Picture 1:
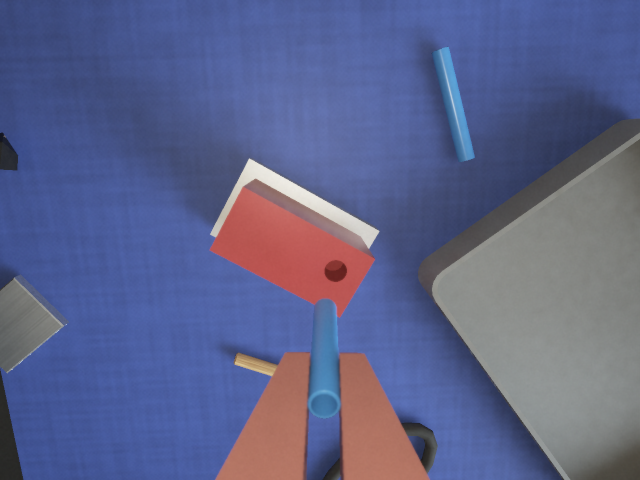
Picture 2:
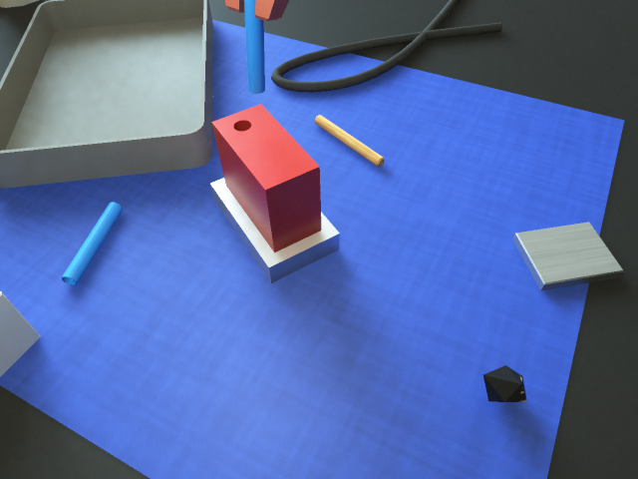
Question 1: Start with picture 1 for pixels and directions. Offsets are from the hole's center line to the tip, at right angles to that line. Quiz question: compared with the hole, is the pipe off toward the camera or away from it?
Away from it
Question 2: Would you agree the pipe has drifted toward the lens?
No
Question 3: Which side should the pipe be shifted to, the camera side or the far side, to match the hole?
The camera side, 7.8 mm.
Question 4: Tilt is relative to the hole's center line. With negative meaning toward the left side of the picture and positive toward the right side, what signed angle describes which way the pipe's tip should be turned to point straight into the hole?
-4°
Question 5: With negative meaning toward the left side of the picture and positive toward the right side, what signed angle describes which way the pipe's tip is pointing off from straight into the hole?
+4°
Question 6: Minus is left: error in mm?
-6.4 mm
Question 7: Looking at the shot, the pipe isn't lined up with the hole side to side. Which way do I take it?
Right
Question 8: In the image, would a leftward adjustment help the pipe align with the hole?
No
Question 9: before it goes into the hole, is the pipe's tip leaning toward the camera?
yes
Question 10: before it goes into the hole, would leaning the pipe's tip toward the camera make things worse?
yes
